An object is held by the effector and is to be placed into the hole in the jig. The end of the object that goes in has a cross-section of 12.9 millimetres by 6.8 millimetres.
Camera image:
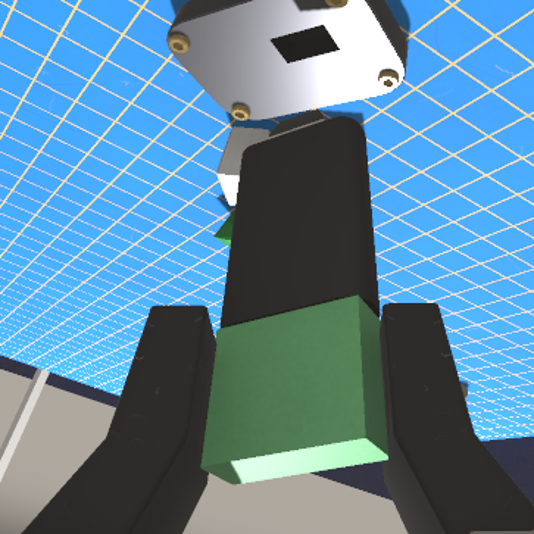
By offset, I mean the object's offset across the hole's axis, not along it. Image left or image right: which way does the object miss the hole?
Image right
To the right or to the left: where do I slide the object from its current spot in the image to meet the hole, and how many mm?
To the left, 4 mm
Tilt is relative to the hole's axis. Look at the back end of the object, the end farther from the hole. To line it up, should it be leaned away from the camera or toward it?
Away
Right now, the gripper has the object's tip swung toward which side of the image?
Left
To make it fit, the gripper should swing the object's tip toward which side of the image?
Right
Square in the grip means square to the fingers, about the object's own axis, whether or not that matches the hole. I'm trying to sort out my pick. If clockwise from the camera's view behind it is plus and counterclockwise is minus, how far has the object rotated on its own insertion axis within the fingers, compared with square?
-25°
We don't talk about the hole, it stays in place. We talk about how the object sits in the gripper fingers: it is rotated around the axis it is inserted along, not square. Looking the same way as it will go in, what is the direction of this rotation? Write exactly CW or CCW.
CCW
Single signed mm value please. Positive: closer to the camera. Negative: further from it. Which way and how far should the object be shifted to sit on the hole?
4
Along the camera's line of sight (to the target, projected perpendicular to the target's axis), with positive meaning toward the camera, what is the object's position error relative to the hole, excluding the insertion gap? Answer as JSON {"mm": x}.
{"mm": -4}
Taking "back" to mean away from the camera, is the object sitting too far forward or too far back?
too far back
